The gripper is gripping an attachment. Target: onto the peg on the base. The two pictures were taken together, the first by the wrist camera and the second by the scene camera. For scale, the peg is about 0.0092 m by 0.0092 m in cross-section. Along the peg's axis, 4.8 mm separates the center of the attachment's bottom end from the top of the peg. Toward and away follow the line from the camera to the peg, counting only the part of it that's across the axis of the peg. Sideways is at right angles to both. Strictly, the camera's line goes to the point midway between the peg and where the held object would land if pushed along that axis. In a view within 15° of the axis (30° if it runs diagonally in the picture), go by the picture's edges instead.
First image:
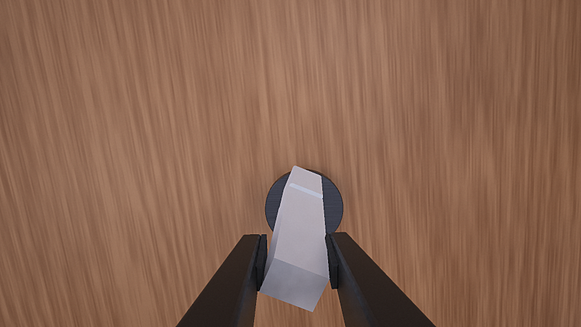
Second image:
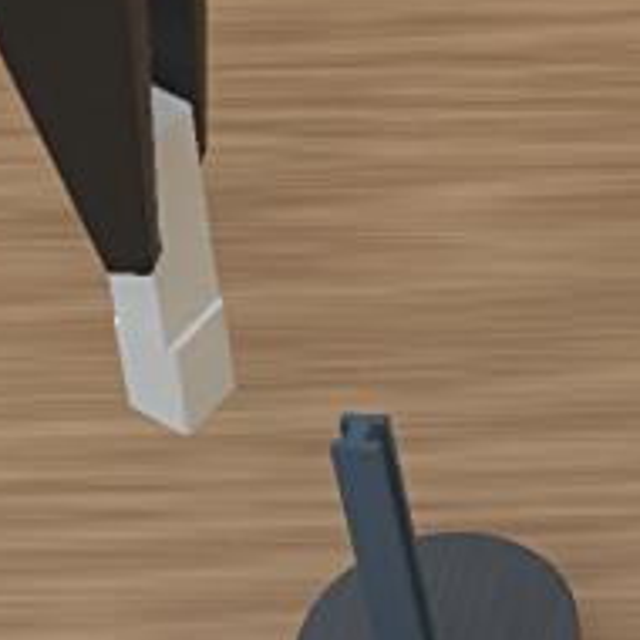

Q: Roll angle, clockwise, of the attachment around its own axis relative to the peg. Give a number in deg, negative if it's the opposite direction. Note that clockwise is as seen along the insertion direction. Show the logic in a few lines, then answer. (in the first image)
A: Across its leading end, its midline runs from (288, 178) to (316, 188)
Matched to the peg, that would run from (287, 183) to (317, 183)
So it's rolled about 23° clockwise
Answer: 23
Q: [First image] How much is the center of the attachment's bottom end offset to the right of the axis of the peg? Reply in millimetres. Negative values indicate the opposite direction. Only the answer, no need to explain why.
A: 6.0
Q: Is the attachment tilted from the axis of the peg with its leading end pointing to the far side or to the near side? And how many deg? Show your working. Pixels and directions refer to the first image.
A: Leading end at (302, 183)
50 mm back along its center line: (298, 234)
If it were straight, that would be at (310, 218)
The difference has a component of 14.7 px to the far side
At about 2.86 px/mm, that's 14.7 / 2.86 = 5.1 mm
Its rear end leans asin(5.1 / 50) = 6° that way, so its leading end points to the near side
Answer: 6 deg to the near side
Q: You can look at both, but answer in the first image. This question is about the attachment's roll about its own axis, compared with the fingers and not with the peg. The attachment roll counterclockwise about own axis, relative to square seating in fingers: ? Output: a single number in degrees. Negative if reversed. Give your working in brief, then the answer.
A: Across its leading end, its midline runs from (288, 178) to (316, 188)
Square in the fingers, that would run from (287, 183) to (317, 183)
So it's rolled about 23° clockwise
Answer: -23
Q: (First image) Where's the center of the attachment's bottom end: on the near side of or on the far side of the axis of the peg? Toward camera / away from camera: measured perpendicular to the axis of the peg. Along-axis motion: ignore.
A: Near side
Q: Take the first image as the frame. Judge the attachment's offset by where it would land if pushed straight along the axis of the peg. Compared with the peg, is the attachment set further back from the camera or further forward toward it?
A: Further forward
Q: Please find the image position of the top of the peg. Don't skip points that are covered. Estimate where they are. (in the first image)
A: (298, 245)
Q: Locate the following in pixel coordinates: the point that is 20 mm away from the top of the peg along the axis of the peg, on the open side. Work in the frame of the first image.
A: (300, 264)
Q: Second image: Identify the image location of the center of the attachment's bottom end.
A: (182, 394)
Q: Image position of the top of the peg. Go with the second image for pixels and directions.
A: (358, 429)
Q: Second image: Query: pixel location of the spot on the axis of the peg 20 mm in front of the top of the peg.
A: (341, 355)
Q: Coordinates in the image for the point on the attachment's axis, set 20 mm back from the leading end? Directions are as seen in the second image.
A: (171, 327)
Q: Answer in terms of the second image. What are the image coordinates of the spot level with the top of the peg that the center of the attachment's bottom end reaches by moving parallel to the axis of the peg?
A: (187, 412)
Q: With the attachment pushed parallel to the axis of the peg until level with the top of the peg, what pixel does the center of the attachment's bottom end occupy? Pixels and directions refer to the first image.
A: (301, 181)
